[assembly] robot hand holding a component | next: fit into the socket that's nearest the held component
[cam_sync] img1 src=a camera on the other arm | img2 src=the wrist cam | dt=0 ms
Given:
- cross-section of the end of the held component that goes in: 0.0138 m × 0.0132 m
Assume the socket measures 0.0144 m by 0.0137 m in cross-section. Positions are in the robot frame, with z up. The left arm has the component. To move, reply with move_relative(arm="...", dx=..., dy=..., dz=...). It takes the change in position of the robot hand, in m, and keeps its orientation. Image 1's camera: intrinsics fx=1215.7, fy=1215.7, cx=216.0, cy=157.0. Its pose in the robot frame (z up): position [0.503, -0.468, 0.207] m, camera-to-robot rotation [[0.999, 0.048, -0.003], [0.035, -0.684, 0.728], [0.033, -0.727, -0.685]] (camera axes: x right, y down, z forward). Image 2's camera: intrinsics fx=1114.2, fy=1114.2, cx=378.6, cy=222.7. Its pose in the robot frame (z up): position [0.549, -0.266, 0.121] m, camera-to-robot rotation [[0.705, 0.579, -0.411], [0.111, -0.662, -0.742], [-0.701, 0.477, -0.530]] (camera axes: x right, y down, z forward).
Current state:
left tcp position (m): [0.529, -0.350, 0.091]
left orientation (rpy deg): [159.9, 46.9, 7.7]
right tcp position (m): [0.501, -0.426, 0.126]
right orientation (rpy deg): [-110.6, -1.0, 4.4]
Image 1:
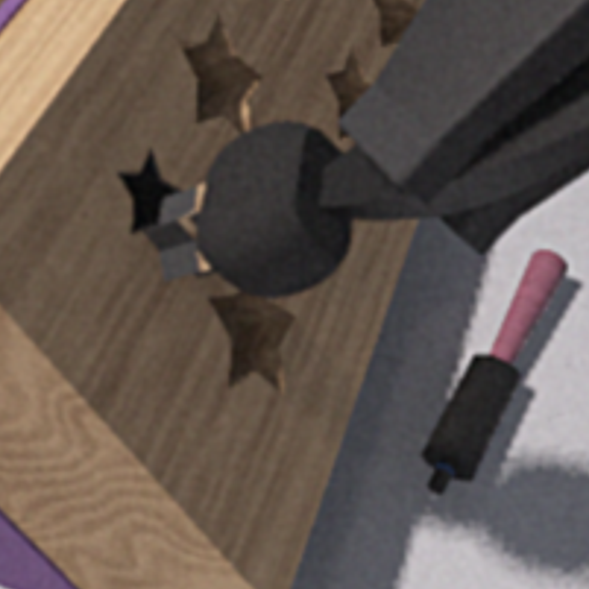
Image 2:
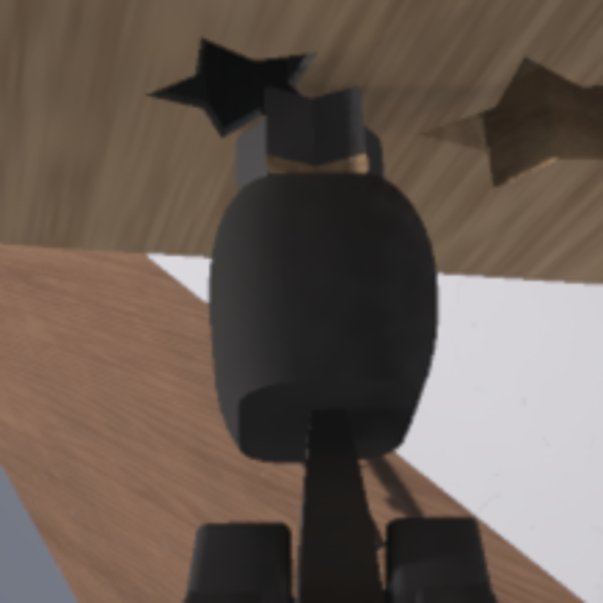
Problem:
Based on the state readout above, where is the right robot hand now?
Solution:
[0.501, -0.426, 0.126]

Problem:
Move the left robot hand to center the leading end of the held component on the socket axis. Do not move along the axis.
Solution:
move_relative(arm="left", dx=-0.003, dy=0.004, dz=0.006)
